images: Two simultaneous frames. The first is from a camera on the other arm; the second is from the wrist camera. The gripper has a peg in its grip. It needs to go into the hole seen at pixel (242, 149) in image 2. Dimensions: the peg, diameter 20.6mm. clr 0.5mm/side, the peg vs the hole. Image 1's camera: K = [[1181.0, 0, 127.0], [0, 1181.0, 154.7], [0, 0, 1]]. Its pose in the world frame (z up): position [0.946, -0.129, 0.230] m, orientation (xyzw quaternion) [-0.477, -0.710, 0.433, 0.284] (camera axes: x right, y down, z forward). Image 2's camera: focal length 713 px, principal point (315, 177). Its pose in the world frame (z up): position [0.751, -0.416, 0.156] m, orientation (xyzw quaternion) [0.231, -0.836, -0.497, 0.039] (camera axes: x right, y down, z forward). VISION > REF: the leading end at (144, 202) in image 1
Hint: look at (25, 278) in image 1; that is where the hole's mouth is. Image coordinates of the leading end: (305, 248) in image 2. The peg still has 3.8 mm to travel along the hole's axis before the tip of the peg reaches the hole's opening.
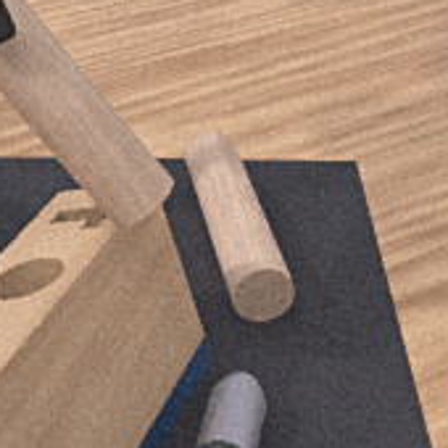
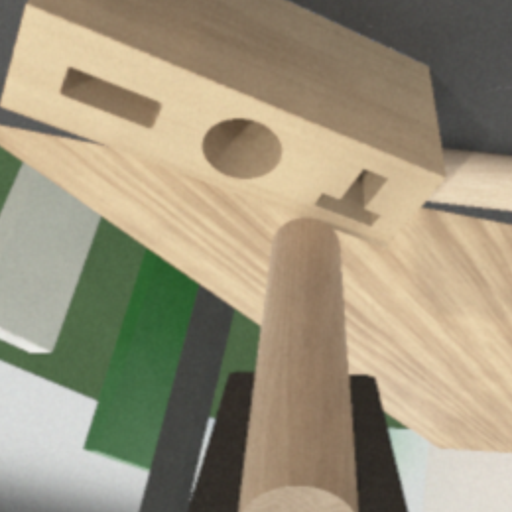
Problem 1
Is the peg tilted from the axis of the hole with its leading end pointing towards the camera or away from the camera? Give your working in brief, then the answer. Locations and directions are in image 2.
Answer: If it were straight, the peg would be seen about 49° from end-on
It's seen about 28° from end-on
Its tail end leans 49 - 28 = 21° towards the camera, so its leading end points away from the camera
=> Away

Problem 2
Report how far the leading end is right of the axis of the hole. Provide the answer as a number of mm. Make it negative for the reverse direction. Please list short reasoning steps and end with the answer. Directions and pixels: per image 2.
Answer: Leading end at (305, 248), hole at (242, 149)
Gap along the axis ≈ 3.8 mm
Pushed straight in, it lands at (306, 239)
Its miss has a component of 71.7 px right
Scale that way ≈ 3.53 px/mm
Offset = 71.7 / 3.53 = 20.3 mm
=> 20.3

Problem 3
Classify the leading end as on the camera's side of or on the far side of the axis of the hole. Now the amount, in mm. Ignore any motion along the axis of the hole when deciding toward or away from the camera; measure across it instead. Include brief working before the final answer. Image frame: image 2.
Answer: Image 2: leading end at (305, 248), hole at (242, 149)
Image 1: leading end at (144, 202), hole at (25, 278)
Let g be the gap along the axis, d the offset away from image 2's camera, and s the offset to the right in image 2
s ≈ 20.3 mm
In image 2 it looks 26.1 mm out along the axis: 0.66 g + 0.75 d - 0.06 s = 26.1
In image 1 it looks 7.6 mm out along the axis: 0.92 g - 0.11 d + 0.38 s = 7.6
Solving: g = 3.8 mm, d = 33.1 mm
=> Far side, 33.1 mm

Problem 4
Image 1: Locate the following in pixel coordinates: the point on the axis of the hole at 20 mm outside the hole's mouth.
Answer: (0, 211)

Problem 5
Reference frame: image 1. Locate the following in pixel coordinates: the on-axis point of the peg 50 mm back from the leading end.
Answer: (28, 64)

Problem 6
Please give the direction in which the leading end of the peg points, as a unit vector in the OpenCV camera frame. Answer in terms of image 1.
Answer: [0.61, 0.74, 0.27]

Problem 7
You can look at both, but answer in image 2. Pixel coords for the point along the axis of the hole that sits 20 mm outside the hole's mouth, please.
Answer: (234, 202)

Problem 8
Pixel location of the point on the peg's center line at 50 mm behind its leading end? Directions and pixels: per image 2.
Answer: (303, 351)

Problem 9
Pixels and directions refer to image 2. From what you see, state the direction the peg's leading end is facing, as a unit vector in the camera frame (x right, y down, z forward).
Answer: [0.00, -0.38, 0.92]

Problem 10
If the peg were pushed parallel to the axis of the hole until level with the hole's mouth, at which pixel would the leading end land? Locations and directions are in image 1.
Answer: (147, 214)

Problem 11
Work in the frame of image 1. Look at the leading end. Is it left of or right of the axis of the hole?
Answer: Right

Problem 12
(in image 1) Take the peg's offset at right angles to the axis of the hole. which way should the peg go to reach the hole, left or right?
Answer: left
